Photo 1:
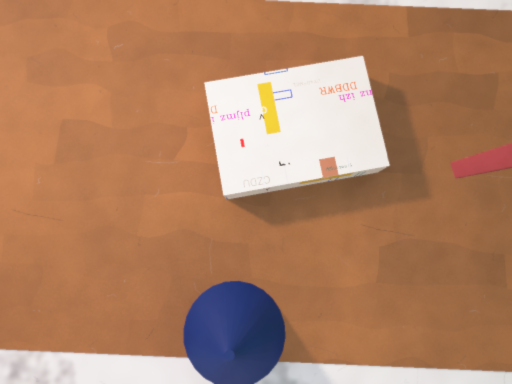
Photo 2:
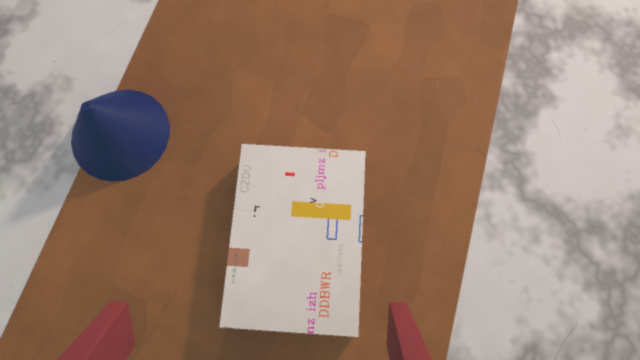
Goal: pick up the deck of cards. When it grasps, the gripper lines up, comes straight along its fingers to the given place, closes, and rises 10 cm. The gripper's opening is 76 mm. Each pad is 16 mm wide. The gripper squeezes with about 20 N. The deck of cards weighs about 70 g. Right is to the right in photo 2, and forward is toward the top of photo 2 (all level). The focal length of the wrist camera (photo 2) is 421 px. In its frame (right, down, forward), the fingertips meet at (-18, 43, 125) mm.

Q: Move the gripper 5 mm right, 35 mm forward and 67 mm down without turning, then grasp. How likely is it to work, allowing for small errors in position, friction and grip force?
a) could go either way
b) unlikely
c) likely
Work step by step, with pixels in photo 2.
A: Open fingertips: (212, 236) and (373, 236)
Their height above the table: 12 mm
Way in: clear.
The fingers overlap it by 12 mm from their tips.
Width at the pads: 61 mm
Once gripped, the pads press on it head-on.
Weight: about 70 g
Center of mass: (297, 236)
The pads can hold that.
Answer: c

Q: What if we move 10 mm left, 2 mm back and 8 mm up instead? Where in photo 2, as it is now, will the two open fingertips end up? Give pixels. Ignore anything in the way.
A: (81, 332) and (354, 333)

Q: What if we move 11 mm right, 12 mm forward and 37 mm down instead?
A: (204, 285) and (399, 286)
